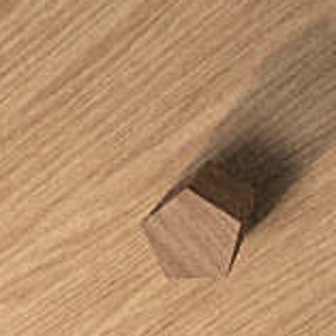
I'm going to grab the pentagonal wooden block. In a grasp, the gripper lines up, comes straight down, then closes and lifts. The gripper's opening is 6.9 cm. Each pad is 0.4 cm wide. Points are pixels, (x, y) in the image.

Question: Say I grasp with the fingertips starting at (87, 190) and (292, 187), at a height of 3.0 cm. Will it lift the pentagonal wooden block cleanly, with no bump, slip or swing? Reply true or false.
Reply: false
